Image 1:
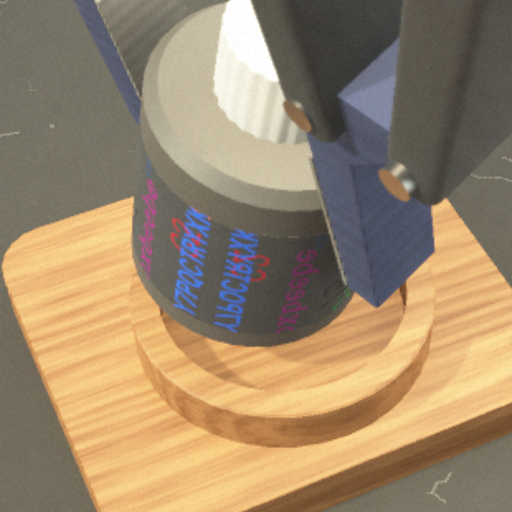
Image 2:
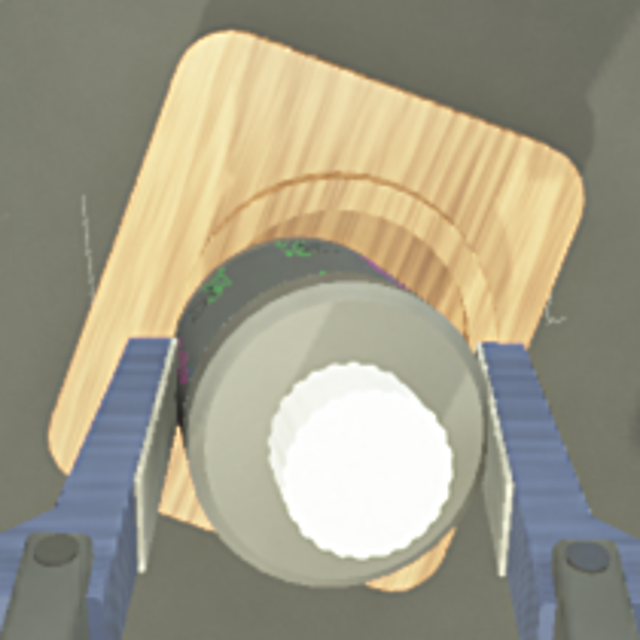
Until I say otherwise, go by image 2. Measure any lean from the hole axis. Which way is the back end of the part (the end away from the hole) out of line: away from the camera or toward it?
Toward it
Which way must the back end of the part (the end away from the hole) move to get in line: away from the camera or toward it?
Away from the camera
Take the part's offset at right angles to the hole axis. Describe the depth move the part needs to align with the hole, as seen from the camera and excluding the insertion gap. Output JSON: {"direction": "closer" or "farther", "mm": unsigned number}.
{"direction": "closer", "mm": 2}
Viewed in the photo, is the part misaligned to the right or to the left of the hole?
Left
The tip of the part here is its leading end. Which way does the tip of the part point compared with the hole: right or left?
Left
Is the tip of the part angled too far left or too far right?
Too far left
